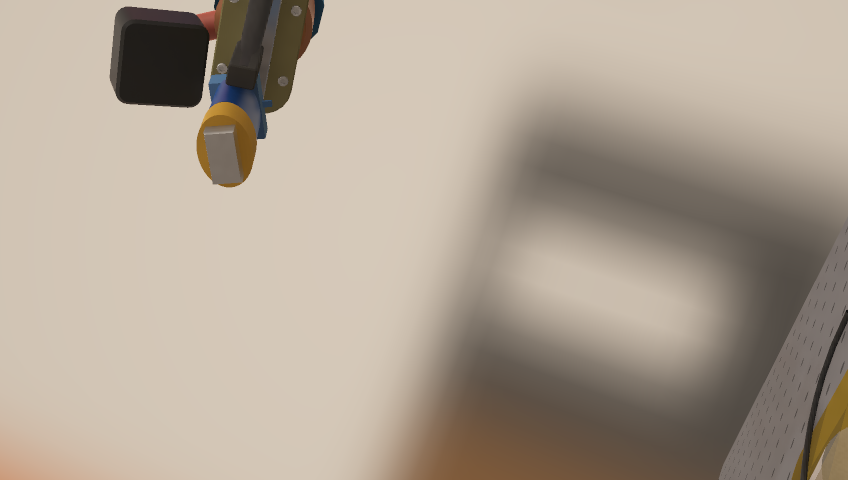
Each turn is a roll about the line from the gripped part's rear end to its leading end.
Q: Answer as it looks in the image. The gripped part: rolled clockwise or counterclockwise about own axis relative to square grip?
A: counterclockwise
